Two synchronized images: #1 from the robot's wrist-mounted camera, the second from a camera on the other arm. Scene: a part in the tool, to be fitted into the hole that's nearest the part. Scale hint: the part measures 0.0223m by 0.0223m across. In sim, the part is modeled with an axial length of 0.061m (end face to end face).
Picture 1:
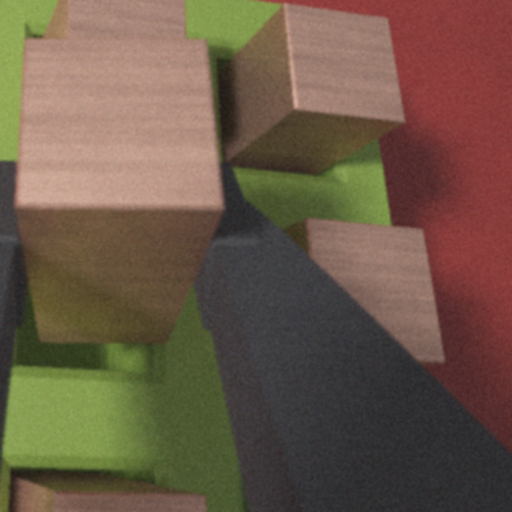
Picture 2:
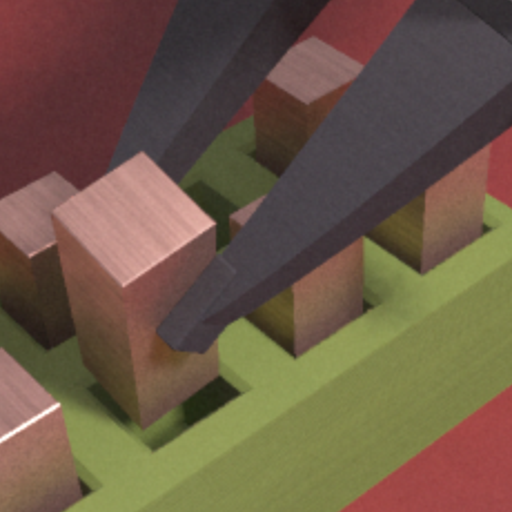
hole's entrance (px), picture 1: [88, 295]
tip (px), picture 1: [102, 281]
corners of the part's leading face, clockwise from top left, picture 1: [43, 223], [160, 225], [166, 344], [40, 342]
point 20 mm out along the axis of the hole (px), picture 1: [118, 276]
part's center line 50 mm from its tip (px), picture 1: [113, 161]
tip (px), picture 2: [151, 370]
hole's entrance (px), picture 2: [162, 385]
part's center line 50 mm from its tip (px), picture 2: [136, 250]
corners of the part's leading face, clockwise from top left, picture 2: [83, 365], [158, 311], [219, 375], [142, 432]
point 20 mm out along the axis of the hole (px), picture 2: [153, 324]
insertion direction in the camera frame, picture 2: [0.05, 0.69, 0.72]
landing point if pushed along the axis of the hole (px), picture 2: [153, 386]
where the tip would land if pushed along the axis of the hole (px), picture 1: [94, 286]

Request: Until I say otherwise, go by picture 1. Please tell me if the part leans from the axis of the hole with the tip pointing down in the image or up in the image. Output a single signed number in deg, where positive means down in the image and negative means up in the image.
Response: 7

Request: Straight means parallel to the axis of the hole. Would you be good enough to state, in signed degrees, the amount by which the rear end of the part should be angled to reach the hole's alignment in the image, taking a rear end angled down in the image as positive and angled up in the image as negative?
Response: +7°

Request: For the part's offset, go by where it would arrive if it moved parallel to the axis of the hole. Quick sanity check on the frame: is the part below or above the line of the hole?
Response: Above

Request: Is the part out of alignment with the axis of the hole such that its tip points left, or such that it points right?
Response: right

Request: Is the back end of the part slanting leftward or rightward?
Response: It slants leftward.

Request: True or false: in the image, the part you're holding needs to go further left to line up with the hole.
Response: True

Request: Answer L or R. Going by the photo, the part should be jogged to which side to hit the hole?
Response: L
